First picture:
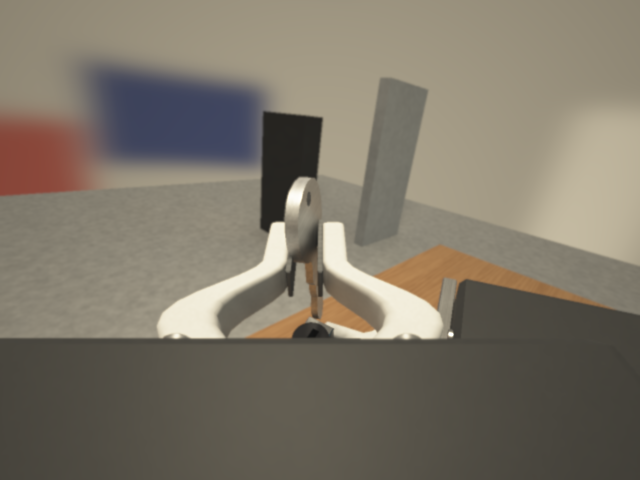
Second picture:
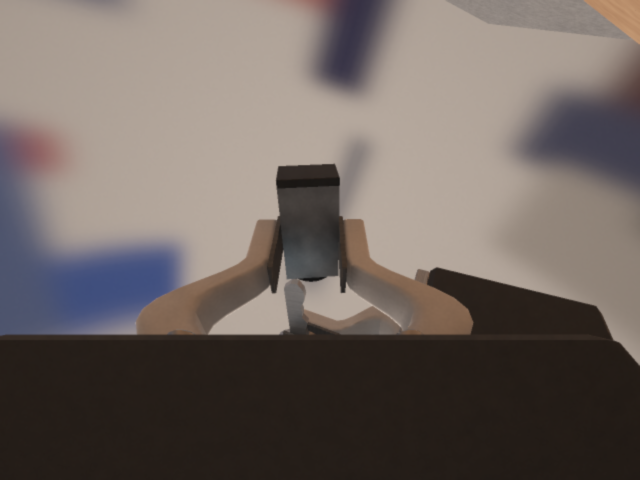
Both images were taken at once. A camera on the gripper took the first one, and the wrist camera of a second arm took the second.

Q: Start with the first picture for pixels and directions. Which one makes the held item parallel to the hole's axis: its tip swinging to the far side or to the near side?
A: Far side
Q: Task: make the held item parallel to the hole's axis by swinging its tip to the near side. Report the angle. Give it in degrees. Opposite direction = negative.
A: -2
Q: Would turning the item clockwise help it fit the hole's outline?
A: Yes.
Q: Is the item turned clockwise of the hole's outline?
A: No.
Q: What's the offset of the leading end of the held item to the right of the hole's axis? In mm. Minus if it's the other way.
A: 3
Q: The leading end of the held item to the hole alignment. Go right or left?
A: Left
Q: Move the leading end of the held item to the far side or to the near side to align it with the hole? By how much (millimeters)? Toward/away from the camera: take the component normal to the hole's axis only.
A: 5 mm to the near side
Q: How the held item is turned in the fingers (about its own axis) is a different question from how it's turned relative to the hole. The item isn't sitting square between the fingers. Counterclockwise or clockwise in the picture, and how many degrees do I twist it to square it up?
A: Counterclockwise, 13°
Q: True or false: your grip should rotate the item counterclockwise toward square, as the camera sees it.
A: True
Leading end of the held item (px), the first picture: (318, 316)
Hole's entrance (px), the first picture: (310, 338)
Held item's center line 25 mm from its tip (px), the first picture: (311, 266)
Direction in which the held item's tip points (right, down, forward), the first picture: [0.08, 0.80, 0.59]
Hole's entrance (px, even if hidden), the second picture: (311, 267)
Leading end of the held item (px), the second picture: (294, 281)
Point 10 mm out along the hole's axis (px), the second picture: (312, 289)
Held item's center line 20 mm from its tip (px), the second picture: (298, 316)
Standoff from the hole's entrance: 6 mm
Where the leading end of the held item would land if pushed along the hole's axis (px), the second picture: (293, 268)
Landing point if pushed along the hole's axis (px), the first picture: (318, 325)
